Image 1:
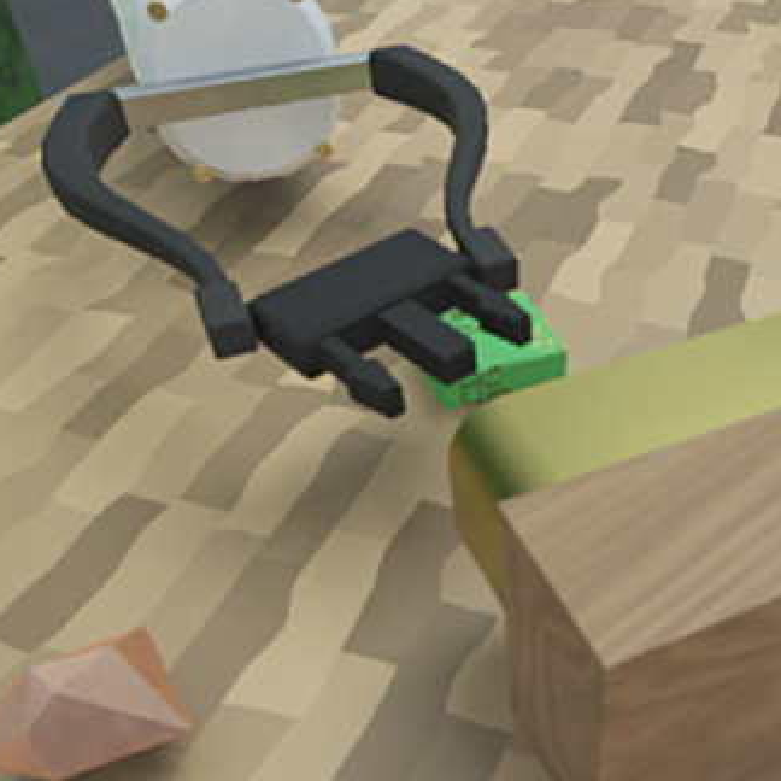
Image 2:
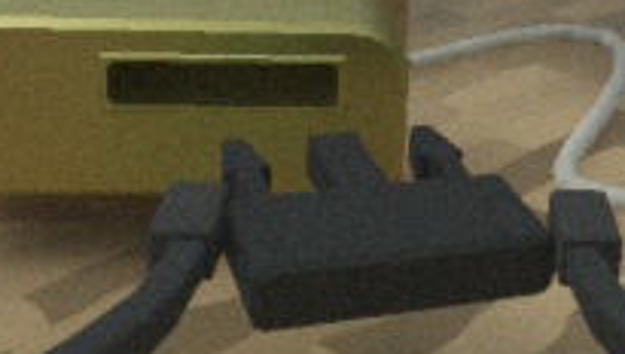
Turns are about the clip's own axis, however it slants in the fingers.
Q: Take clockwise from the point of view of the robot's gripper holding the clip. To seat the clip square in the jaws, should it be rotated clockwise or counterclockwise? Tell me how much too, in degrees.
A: 2° counterclockwise
